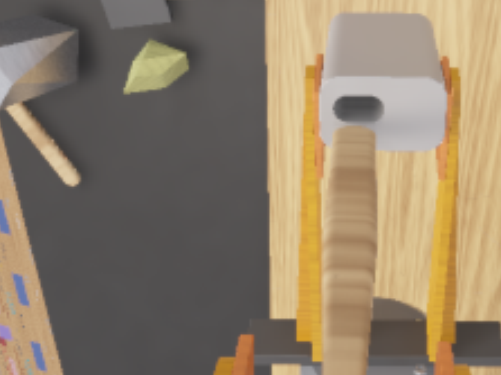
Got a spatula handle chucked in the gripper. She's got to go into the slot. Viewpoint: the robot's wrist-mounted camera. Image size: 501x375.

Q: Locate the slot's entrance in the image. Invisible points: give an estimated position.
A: (358, 108)

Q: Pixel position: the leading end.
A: (354, 131)

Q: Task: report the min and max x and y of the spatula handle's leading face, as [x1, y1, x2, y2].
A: [341, 125, 367, 137]

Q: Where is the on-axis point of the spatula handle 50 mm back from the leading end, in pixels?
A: (350, 219)

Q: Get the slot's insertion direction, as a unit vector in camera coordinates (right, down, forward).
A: [-0.02, -0.45, 0.89]

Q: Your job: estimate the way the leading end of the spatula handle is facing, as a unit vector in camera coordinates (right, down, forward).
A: [-0.02, -0.45, 0.89]

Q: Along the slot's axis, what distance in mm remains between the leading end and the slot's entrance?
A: 1 mm

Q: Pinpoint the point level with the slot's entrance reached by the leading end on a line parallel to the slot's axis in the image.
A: (354, 129)

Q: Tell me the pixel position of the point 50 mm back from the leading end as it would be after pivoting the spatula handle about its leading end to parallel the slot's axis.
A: (350, 219)

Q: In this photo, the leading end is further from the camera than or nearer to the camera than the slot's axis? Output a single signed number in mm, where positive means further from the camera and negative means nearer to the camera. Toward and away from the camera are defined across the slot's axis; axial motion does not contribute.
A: +6

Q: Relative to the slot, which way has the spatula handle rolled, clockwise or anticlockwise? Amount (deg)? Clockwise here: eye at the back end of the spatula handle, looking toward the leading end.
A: clockwise, 2 degrees

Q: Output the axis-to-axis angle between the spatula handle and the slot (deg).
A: 0 degrees
